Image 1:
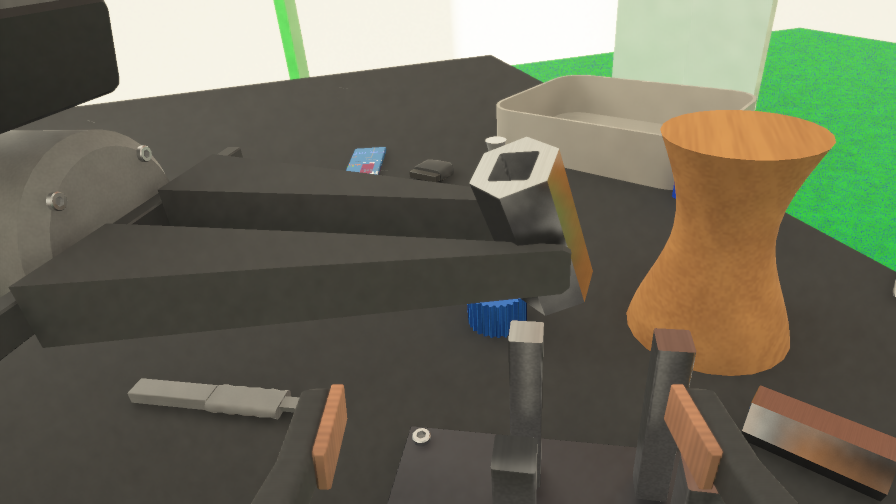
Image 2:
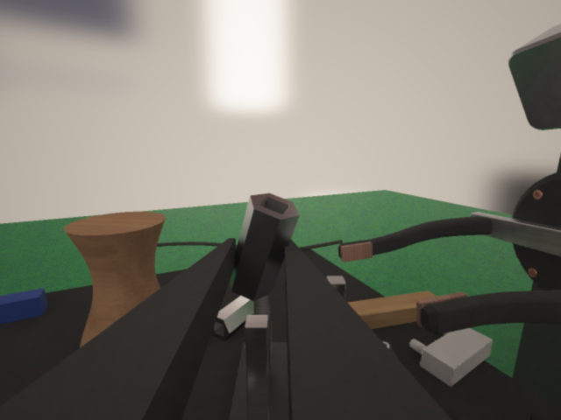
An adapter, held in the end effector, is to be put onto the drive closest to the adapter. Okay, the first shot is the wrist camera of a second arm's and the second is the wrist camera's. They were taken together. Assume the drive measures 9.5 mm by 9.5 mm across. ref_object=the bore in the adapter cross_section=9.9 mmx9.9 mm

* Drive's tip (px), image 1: [526, 331]
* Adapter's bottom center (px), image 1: [555, 285]
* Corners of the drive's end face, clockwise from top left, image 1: [510, 320], [543, 322], [542, 343], [508, 341]
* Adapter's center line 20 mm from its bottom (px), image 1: [537, 234]
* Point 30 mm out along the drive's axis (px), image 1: [526, 238]
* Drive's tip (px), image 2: [256, 321]
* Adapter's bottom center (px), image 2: [250, 284]
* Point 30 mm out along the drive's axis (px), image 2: [255, 257]
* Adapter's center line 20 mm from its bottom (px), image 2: [260, 249]
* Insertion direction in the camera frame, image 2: [0.00, 0.97, 0.23]
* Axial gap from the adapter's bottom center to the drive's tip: 13.9 mm
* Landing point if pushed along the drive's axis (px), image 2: [250, 311]
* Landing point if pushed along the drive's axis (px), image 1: [554, 325]
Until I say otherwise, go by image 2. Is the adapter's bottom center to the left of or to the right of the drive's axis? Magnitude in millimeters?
Left, 2.6 mm
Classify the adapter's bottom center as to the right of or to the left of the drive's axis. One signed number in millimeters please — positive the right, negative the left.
-2.6
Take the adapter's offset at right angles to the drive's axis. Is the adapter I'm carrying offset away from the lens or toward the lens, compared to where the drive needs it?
It's offset away from the lens.
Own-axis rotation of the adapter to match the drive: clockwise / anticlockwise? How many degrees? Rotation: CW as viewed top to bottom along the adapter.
Anticlockwise, 15°
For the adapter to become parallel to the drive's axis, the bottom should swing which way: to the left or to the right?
Right
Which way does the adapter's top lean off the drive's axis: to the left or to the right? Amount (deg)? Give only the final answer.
Right, 14°
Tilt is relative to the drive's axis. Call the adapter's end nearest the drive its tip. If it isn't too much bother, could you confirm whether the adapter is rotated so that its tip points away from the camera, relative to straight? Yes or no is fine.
Yes
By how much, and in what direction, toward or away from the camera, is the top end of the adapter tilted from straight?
16° toward the camera
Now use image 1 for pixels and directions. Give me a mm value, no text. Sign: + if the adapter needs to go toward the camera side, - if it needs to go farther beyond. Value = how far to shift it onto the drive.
3.2
